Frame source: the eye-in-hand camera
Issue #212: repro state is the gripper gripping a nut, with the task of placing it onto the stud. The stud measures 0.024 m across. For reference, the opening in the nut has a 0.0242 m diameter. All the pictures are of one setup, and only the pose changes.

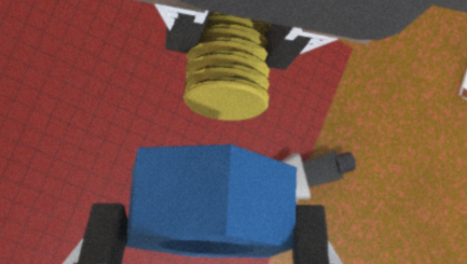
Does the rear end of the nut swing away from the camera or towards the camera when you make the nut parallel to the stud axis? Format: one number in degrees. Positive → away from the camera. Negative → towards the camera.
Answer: -2
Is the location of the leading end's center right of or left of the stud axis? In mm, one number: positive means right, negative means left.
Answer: -3
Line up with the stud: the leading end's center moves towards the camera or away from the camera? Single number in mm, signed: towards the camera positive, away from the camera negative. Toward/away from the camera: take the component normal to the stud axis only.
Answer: -6
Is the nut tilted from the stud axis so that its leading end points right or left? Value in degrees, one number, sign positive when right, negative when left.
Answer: 1
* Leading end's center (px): [211, 168]
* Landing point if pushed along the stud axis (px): [215, 94]
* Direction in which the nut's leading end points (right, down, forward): [0.04, -0.98, 0.20]

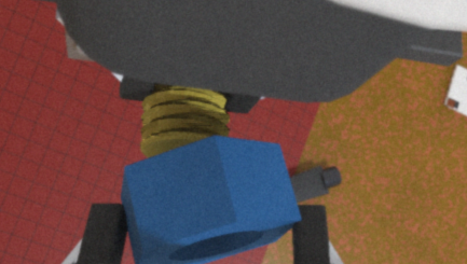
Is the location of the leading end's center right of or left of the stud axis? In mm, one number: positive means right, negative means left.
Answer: 3
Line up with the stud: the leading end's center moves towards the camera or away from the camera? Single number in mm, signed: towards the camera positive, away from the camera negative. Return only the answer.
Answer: -4
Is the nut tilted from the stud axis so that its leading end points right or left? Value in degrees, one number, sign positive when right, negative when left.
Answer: -15
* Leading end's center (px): [197, 170]
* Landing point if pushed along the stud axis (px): [198, 149]
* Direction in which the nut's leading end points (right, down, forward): [-0.26, -0.94, 0.22]

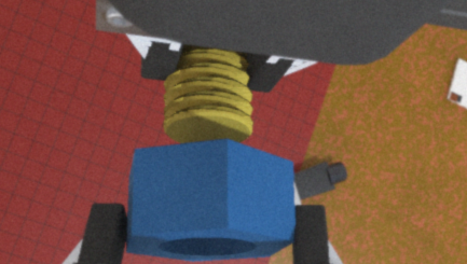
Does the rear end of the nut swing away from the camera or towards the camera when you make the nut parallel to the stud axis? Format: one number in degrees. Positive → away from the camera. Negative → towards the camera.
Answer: 0
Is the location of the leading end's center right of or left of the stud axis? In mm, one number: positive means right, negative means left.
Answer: 0
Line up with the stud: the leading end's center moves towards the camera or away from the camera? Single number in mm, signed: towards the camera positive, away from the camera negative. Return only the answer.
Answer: 0
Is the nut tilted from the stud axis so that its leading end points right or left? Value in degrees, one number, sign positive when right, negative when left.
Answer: 0
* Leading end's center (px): [208, 169]
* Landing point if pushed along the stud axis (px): [208, 132]
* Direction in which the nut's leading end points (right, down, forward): [-0.02, -0.97, 0.24]
